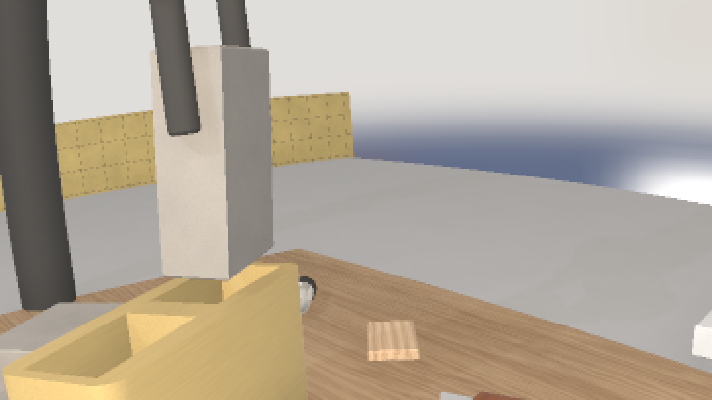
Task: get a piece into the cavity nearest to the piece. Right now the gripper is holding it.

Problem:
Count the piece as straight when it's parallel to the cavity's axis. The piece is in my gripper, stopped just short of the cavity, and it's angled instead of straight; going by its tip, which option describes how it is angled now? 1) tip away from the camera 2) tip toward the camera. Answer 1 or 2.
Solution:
1
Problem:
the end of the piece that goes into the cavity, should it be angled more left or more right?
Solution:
right
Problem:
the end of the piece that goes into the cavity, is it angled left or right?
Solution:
left
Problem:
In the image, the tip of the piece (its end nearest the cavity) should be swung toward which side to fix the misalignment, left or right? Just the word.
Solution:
right
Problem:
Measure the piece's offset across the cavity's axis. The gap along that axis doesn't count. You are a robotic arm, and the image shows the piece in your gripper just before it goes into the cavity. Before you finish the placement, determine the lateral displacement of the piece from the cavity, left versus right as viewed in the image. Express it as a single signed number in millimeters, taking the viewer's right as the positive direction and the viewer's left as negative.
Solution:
+2.2 mm
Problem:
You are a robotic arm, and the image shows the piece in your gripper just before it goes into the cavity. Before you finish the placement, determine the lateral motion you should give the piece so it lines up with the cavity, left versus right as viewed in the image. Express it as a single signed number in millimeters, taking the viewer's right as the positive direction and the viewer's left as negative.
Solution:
-2.2 mm
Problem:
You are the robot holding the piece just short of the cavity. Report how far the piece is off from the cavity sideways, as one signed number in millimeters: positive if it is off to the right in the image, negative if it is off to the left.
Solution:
+2.2 mm
